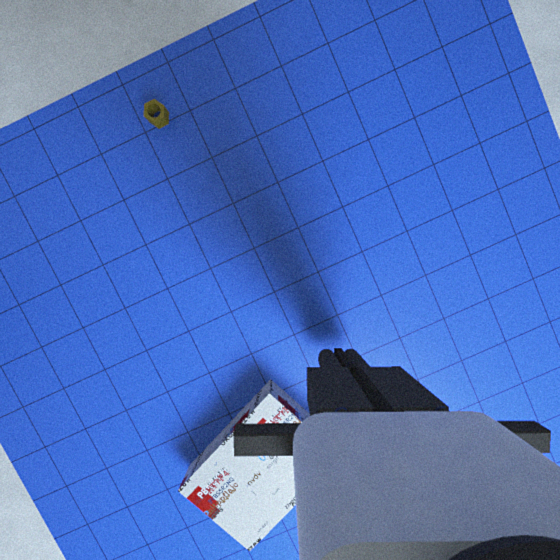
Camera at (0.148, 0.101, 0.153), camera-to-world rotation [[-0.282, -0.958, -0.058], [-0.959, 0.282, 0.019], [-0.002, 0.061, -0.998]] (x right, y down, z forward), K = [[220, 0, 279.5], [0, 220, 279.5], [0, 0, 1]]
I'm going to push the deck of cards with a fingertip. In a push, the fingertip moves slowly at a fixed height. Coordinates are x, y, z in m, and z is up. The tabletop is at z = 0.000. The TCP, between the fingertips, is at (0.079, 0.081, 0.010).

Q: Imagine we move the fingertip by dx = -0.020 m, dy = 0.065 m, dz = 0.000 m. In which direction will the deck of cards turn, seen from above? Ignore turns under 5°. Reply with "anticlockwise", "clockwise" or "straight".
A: anticlockwise

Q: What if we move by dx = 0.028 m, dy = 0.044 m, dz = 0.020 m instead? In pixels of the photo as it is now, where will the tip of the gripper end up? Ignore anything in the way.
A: (259, 346)
